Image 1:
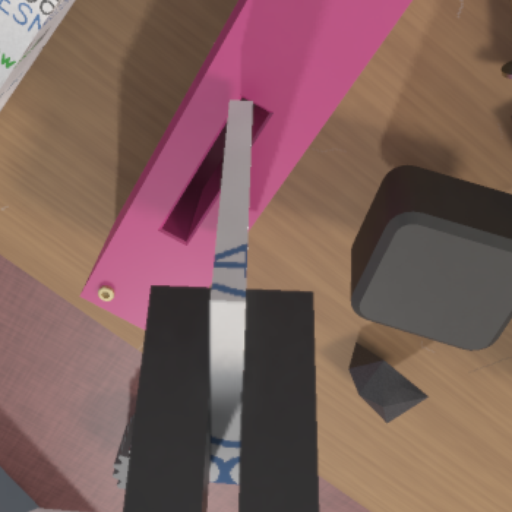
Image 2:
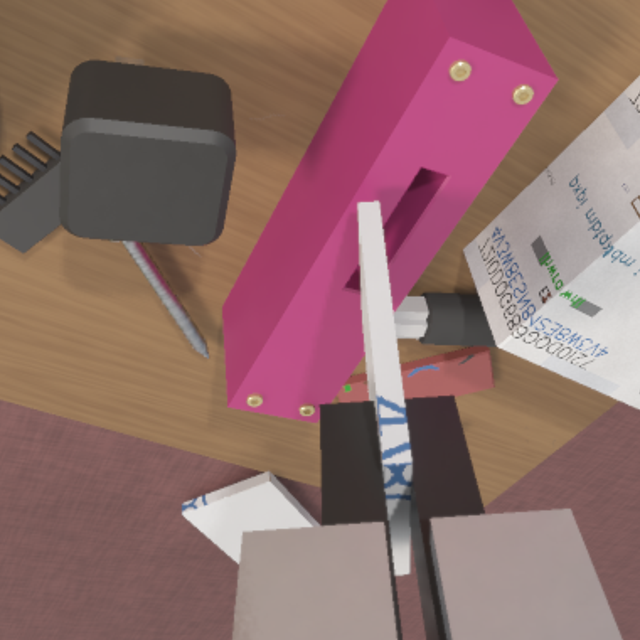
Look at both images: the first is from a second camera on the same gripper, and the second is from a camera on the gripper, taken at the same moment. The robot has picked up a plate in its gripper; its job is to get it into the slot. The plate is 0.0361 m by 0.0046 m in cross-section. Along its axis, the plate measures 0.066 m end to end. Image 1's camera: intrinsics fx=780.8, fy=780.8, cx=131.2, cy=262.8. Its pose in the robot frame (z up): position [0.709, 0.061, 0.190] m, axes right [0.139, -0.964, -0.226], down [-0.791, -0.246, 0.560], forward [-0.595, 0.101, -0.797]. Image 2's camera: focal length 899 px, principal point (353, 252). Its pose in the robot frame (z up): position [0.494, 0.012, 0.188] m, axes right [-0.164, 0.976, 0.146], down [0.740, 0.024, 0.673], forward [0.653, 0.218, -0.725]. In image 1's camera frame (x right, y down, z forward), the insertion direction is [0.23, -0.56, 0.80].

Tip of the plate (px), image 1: (239, 180)
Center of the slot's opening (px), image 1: (211, 175)
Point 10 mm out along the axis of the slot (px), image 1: (205, 197)
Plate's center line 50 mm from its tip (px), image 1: (230, 331)
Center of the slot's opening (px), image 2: (394, 235)
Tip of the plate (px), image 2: (370, 263)
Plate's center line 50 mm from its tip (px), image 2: (389, 448)
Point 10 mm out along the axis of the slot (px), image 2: (402, 265)
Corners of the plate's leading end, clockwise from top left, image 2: (357, 202), (379, 200), (381, 317), (361, 318)
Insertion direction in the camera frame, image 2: [-0.15, -0.67, 0.73]
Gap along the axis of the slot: 0.56 cm
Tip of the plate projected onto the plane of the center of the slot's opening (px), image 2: (366, 246)
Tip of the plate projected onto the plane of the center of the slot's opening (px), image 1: (242, 168)

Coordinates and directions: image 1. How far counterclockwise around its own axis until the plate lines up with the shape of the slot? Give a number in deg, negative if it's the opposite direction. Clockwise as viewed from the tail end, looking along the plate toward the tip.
-28

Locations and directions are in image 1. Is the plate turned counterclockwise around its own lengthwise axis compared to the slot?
Yes

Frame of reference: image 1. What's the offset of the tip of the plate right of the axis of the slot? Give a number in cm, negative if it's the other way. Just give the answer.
+0.59

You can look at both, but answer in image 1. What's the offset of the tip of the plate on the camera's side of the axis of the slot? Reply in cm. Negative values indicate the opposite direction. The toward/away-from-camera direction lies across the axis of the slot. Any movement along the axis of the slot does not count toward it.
+0.37

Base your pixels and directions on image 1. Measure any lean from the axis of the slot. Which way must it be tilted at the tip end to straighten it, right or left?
right

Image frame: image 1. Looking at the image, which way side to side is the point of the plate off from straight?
Left

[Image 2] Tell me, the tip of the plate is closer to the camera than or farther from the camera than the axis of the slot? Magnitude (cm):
Farther, 0.11 cm

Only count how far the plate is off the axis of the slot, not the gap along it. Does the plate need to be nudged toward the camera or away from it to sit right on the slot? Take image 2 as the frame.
Toward it
